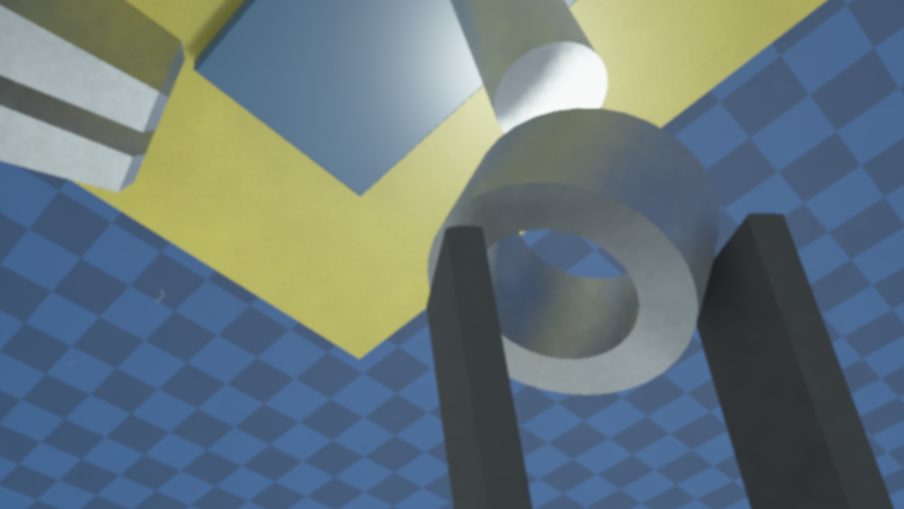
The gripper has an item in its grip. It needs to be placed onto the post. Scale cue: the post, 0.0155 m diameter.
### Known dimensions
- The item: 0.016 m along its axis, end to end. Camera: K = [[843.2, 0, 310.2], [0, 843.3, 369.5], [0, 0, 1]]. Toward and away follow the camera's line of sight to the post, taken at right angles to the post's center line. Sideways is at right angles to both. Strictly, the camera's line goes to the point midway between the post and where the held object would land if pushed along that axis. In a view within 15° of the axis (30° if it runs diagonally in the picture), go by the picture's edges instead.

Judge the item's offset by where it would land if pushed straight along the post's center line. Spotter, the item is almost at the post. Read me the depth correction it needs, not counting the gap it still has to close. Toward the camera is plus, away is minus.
+3.3 mm

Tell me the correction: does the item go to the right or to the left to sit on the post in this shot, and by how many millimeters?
To the right, 2.3 millimeters

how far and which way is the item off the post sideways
2.3 mm left

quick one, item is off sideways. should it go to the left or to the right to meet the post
to the right

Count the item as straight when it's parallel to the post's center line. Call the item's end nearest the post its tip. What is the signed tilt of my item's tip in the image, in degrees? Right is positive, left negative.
25°

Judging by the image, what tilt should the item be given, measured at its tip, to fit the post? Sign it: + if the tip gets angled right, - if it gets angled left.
-25°
